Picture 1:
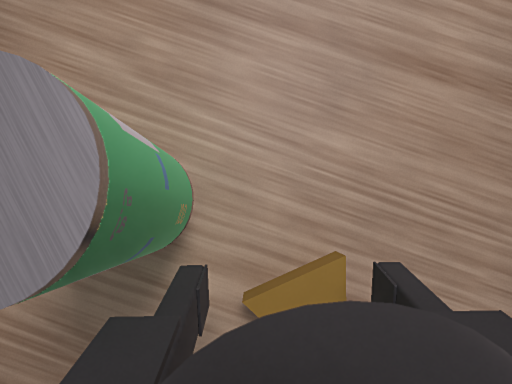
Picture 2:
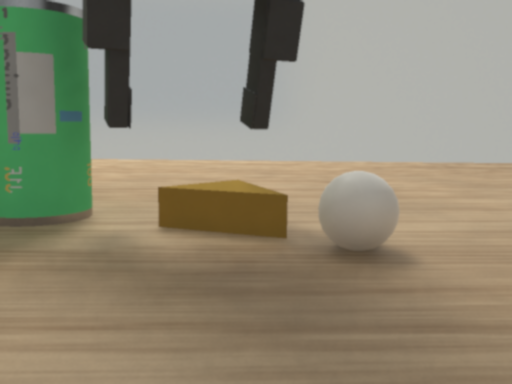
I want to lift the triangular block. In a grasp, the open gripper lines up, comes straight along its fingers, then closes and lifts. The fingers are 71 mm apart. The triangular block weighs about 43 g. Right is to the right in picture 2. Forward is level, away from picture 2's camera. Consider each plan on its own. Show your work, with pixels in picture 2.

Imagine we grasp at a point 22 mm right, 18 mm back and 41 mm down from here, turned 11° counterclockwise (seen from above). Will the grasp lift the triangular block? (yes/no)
Open fingertips: (167, 203) and (275, 194)
Their height above the table: 16 mm
Way in: clear.
The fingers overlap it by 10 mm from their tips.
Width at the pads: 49 mm
Once gripped, the pads press on it about 25° from head-on.
Weight: about 43 g
Center of mass: (226, 206)
The pads can hold that.
Answer: yes

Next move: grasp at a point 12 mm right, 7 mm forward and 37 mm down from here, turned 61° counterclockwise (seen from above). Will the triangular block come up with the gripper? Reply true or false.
Open fingertips: (197, 192) and (219, 179)
Their height above the table: 20 mm
Way in: a finger hits the triangular block at (215, 189).
Answer: false

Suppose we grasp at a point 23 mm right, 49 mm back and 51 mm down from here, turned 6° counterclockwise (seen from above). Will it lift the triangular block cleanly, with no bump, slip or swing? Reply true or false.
Open fingertips: (155, 230) and (282, 219)
Their height above the table: 6 mm
Way in: clear.
The fingers overlap it by 19 mm from their tips.
Width at the pads: 20 mm
Once gripped, the pads press on it about 25° from head-on.
Weight: about 43 g
Center of mass: (226, 206)
The pads can hold that.
Answer: true

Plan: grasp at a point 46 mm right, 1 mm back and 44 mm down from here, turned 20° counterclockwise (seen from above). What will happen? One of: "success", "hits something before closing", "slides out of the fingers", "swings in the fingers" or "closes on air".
Open fingertips: (220, 204) and (306, 193)
Their height above the table: 13 mm
Way in: a finger hits the triangular block at (234, 190).
Answer: hits something before closing

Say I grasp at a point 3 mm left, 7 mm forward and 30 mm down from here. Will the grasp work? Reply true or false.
Open fingertips: (126, 175) and (239, 172)
Their height above the table: 27 mm
Way in: clear.
Between the pads: nothing. They close 2 mm short of it.
Answer: false
